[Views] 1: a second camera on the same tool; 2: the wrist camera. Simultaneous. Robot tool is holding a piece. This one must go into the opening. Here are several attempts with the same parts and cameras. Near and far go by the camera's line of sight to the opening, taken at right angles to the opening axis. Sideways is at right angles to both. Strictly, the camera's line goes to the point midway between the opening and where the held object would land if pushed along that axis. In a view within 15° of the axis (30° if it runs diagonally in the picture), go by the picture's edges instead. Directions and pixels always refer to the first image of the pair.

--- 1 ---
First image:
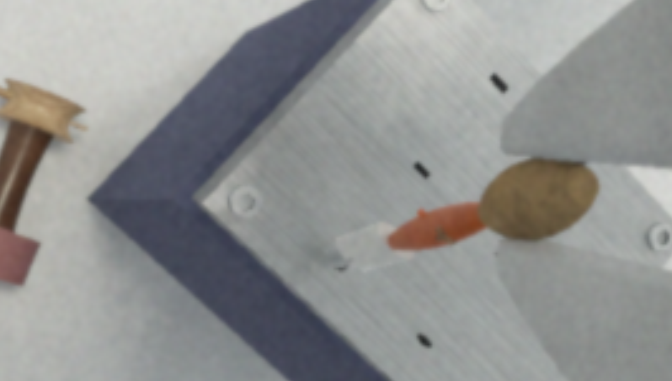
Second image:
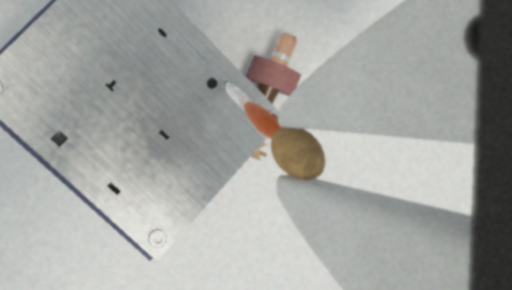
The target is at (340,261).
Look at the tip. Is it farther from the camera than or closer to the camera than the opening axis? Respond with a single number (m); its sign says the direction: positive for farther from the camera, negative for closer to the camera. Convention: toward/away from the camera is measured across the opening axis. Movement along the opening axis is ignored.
-0.0036

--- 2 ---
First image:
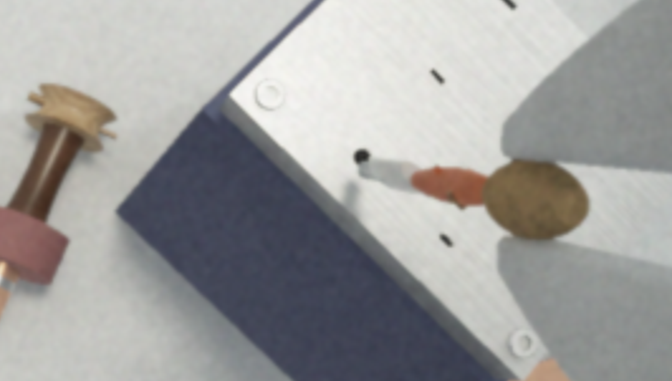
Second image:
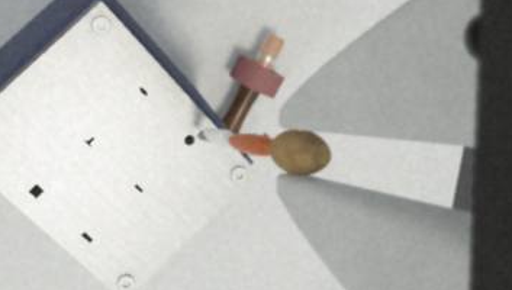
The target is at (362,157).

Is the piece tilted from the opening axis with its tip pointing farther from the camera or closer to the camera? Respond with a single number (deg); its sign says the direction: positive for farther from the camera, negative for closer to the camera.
5.4

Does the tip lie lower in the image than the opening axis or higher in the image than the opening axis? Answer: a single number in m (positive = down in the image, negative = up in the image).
0.0025

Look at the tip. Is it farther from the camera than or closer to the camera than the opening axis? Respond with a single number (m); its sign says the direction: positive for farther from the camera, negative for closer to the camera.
-0.0035

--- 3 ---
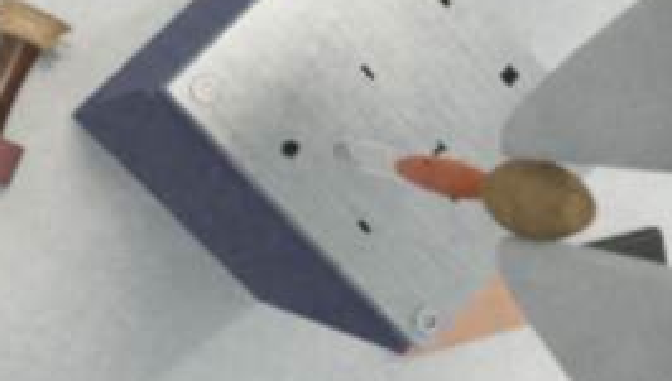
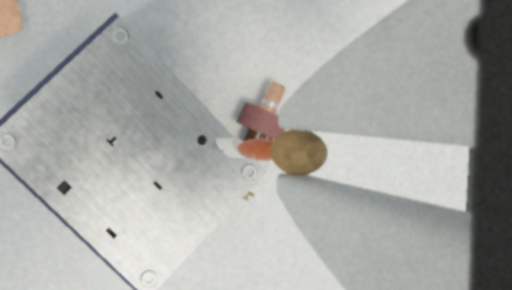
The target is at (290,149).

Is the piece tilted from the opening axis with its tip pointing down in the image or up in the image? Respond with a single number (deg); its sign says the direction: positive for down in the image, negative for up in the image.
-1.7

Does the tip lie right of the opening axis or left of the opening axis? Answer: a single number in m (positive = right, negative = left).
0.0027

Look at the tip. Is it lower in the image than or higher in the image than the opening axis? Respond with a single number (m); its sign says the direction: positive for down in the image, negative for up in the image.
-0.0011

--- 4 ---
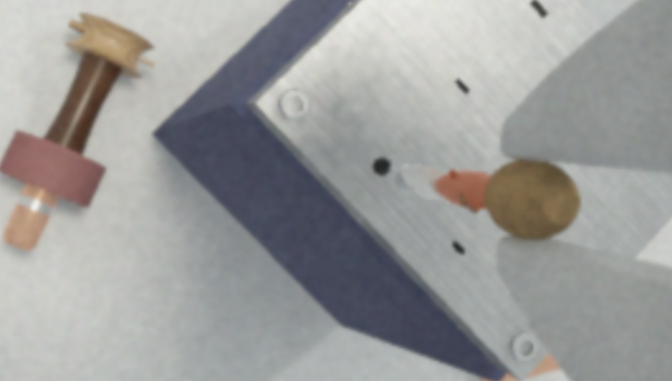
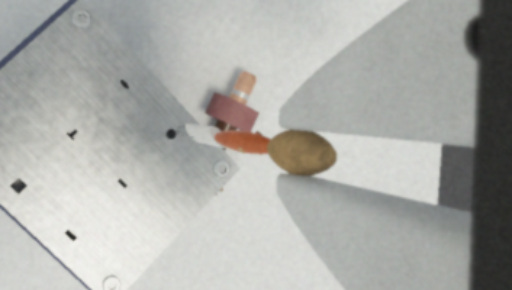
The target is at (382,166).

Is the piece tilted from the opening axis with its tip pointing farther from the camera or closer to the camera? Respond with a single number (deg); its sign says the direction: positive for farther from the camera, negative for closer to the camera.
4.2

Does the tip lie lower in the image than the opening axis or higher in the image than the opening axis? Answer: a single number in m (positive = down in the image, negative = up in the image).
0.0017

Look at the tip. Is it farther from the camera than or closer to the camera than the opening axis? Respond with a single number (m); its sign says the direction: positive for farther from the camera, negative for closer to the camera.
0.0008

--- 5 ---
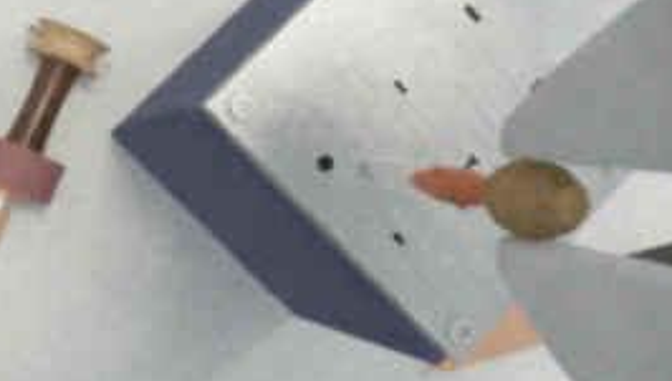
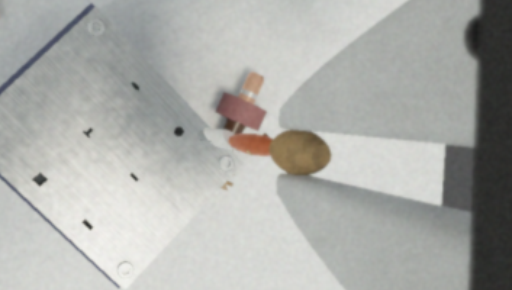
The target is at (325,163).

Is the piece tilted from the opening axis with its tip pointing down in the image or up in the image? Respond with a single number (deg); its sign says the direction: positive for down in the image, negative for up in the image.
0.0

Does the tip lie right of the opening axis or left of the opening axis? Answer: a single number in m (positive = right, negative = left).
0.0000

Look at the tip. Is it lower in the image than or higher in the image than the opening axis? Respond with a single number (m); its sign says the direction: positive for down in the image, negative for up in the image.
0.0000

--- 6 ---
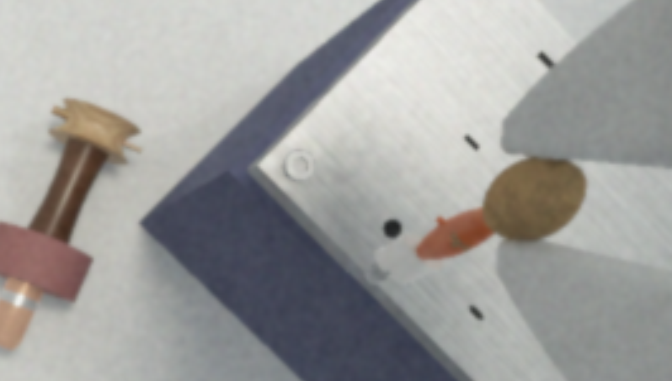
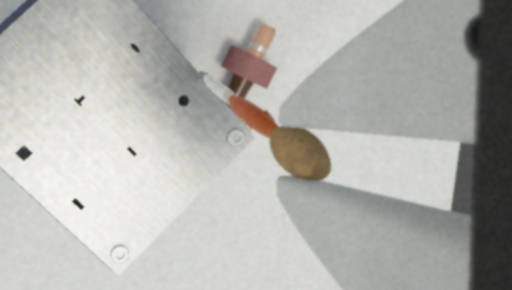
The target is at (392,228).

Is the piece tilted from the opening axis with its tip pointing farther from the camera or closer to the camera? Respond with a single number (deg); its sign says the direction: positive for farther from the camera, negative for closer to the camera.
1.0

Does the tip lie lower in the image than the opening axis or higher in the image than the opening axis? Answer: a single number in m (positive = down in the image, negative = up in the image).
0.0091

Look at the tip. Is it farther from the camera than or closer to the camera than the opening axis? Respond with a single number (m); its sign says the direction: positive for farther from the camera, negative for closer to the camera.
-0.0045
